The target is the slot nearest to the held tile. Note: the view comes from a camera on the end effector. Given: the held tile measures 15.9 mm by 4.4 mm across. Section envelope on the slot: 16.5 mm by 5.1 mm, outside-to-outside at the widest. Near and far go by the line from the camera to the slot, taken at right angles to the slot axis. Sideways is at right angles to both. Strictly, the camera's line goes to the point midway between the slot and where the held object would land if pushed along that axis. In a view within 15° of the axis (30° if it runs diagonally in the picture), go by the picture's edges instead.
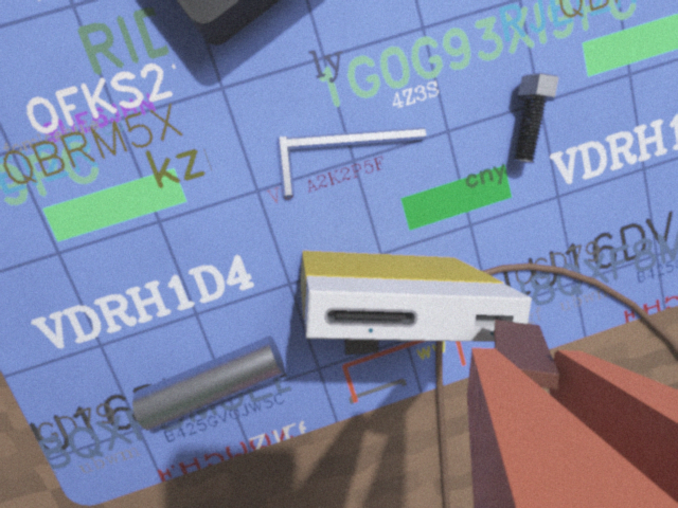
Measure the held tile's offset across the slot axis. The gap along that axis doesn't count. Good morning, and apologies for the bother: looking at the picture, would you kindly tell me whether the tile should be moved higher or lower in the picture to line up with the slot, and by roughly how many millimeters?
Lower, by 3 mm
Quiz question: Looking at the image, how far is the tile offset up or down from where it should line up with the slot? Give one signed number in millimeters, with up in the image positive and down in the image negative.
+3 mm
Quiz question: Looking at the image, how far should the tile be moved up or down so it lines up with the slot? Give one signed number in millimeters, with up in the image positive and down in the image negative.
-3 mm
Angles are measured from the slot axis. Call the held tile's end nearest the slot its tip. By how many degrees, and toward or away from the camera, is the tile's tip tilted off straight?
23 degrees, away from the camera.
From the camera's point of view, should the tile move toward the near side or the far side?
Toward the near side.
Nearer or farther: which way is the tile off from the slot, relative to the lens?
Farther
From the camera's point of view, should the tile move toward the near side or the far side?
Toward the near side.
